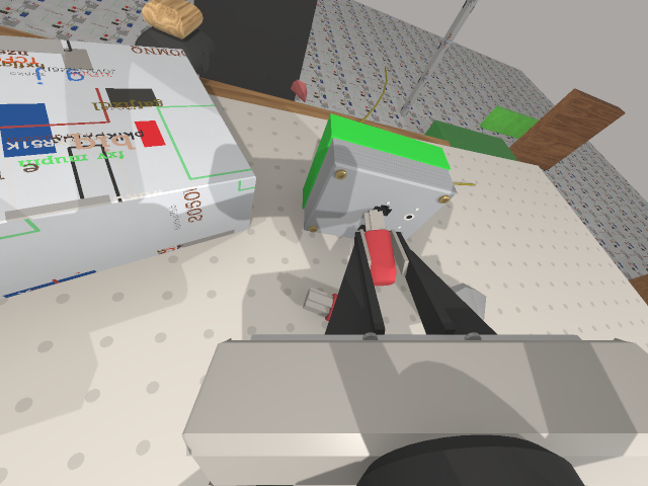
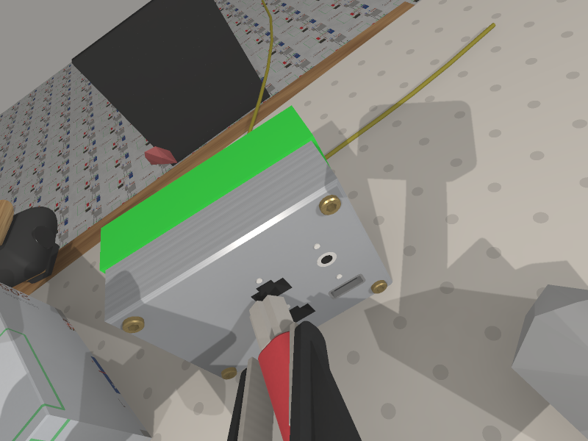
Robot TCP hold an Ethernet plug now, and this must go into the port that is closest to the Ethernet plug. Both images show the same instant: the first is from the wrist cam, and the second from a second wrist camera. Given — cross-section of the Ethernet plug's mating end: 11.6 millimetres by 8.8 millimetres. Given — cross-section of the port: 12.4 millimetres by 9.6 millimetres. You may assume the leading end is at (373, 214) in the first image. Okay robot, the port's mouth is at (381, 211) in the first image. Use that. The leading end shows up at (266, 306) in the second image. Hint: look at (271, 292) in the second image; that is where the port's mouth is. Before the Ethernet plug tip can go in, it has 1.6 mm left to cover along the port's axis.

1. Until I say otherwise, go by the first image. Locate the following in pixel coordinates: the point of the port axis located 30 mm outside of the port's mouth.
(388, 251)
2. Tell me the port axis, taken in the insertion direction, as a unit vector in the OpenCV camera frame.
[-0.02, -0.85, 0.53]
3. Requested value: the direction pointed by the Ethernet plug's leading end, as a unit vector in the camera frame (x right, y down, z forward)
[-0.02, -0.87, 0.50]
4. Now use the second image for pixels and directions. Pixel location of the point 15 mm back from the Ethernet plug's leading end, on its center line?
(280, 345)
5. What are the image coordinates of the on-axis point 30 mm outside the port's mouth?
(302, 376)
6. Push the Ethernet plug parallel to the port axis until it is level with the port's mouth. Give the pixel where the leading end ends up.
(264, 302)
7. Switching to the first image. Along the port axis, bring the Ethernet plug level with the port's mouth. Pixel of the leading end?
(372, 212)
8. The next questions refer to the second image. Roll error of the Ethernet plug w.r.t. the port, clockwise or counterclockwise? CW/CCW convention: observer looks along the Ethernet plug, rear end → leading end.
counterclockwise
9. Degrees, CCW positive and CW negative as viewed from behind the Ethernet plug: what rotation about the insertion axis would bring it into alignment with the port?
-28°
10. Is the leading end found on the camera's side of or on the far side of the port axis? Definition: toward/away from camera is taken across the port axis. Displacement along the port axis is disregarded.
far side
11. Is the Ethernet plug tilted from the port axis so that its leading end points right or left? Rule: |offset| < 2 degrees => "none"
none
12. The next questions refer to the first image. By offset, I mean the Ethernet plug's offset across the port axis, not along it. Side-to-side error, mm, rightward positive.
-5.3 mm
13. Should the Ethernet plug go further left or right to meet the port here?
right
